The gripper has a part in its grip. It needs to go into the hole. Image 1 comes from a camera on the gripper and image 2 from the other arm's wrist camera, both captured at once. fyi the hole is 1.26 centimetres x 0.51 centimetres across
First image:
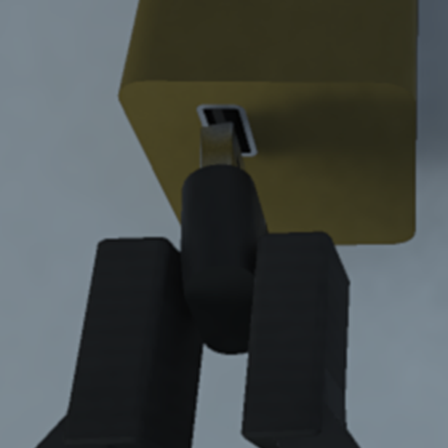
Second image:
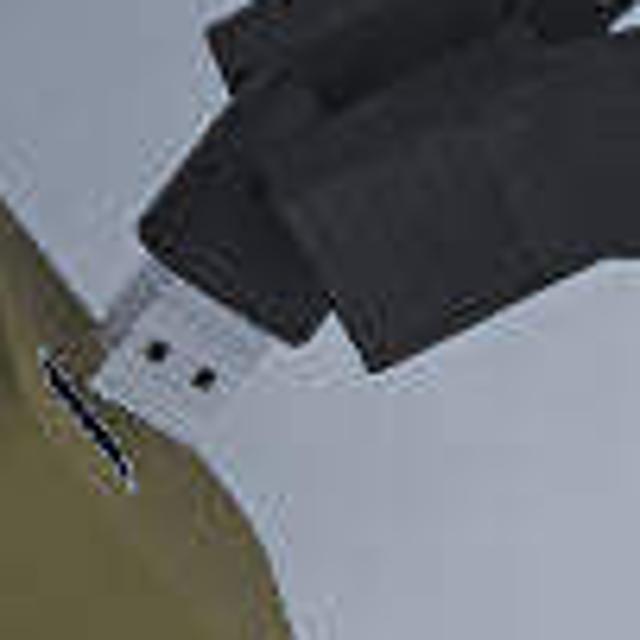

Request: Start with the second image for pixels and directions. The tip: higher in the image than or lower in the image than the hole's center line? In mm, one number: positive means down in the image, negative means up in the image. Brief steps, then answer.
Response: Tip at (129, 407), hole at (87, 420)
Gap along the axis ≈ 3.5 mm
Pushed straight in, it lands at (93, 428)
Its miss has a component of 9.7 px down in the image
Scale that way ≈ 12.26 px/mm
Offset = 9.7 / 12.26 = 0.8 mm
=> 0.8
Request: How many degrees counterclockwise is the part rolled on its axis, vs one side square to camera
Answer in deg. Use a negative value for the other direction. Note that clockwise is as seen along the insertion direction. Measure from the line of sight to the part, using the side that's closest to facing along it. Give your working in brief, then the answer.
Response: Across its tip, its midline runs from (74, 375) to (181, 437)
Square to the camera, that would run from (70, 362) to (187, 451)
So it's rolled about 34° counterclockwise
=> 34
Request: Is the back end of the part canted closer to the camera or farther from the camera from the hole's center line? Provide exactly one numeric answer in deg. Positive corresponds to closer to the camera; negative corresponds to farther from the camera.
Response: 2
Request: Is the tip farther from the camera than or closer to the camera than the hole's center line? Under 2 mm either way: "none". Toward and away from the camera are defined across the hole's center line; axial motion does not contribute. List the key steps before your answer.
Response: The second image: tip at (129, 407), hole at (87, 420)
The first image: tip at (225, 154), hole at (228, 131)
Let g be the gap along the axis, d the offset away from the second image's camera, and s the offset downward in the second image
s ≈ 0.8 mm
In the second image it looks 3.5 mm out along the axis: 0.98 g + 0.19 d = 3.5
In the first image it looks 0.1 mm across the axis (right is positive): 0.94 d - 0.35 s = 0.1
Solving: g = 3.5 mm, d = 0.4 mm
=> none
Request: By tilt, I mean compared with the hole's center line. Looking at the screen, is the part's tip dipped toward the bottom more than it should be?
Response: Yes
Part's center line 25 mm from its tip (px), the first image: (229, 283)
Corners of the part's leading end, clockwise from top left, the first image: (199, 126), (231, 120), (250, 181), (219, 187)
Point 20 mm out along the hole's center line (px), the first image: (210, 256)
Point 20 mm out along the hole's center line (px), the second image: (295, 295)
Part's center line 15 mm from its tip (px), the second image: (239, 262)
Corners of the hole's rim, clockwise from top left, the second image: (41, 352), (122, 453), (132, 488), (50, 386)
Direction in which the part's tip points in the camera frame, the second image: [-0.61, 0.77, 0.19]
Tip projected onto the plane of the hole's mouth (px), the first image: (228, 134)
